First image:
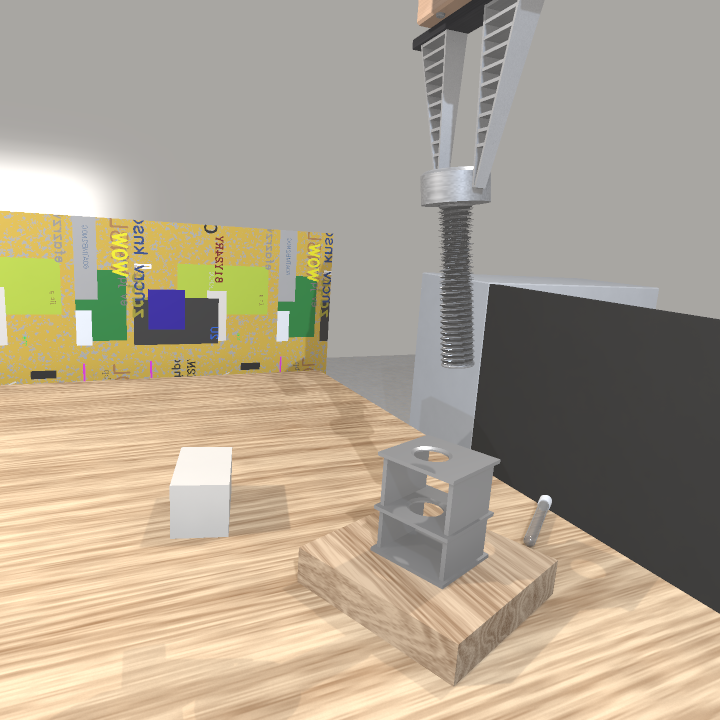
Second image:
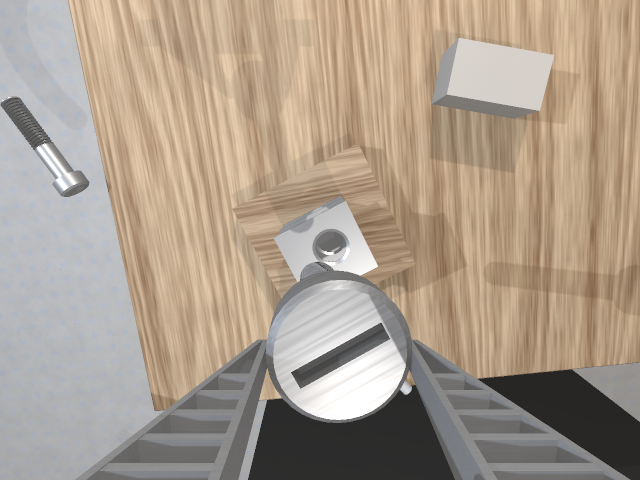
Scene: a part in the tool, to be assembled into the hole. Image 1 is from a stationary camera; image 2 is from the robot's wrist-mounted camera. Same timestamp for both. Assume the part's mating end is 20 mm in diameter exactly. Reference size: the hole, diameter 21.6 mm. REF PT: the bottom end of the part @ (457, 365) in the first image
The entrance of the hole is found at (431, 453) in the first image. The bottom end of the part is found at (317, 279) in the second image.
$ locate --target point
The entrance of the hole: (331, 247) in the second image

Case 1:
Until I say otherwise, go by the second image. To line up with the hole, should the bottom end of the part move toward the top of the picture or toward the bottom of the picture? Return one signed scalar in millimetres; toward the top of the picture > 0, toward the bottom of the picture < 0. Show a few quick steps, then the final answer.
Tip at (317, 279), hole at (331, 247)
Gap along the axis ≈ 57.5 mm
Pushed straight in, it lands at (318, 256)
Its miss has a component of 9.3 px toward the bottom of the picture
Scale that way ≈ 1.43 px/mm
Offset = 9.3 / 1.43 = 6.5 mm
=> 6.5
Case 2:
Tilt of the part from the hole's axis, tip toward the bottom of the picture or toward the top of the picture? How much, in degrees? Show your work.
Tip at (317, 279)
50 mm back along its center line: (324, 301)
If it were straight, that would be at (316, 312)
The difference has a component of 11.1 px toward the top of the picture
At about 2.34 px/mm, that's 11.1 / 2.34 = 4.7 mm
Its tail end leans asin(4.7 / 50) = 5° that way, so its tip points toward the bottom of the picture
=> 5° down
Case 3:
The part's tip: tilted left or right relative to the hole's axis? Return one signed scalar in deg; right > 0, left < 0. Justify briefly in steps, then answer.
Tip at (317, 279)
50 mm back along its center line: (324, 301)
If it were straight, that would be at (316, 312)
The difference has a component of 7.6 px right
At about 2.46 px/mm, that's 7.6 / 2.46 = 3.1 mm
Its tail end leans asin(3.1 / 50) = 4° that way, so its tip points left
=> -4
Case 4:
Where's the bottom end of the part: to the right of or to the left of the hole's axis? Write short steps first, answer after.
Tip at (317, 279), hole at (331, 247)
Gap along the axis ≈ 57.5 mm
Pushed straight in, it lands at (318, 256)
Its miss has a component of 12.5 px left
Scale that way ≈ 1.46 px/mm
Offset = 12.5 / 1.46 = 8.6 mm
=> left
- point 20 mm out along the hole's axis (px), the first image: (434, 422)
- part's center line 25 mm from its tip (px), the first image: (457, 322)
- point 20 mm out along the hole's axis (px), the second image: (331, 253)
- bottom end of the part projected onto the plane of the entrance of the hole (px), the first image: (447, 458)
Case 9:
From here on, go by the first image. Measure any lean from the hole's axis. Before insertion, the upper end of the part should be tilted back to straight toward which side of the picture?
Right
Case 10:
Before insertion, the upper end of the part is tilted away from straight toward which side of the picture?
Left
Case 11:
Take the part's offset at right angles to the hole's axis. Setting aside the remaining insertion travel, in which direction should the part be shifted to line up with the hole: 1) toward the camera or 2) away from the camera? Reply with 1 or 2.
2
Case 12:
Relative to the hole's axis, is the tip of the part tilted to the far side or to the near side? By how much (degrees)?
0°
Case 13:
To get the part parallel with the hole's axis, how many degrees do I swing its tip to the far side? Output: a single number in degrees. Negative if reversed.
0
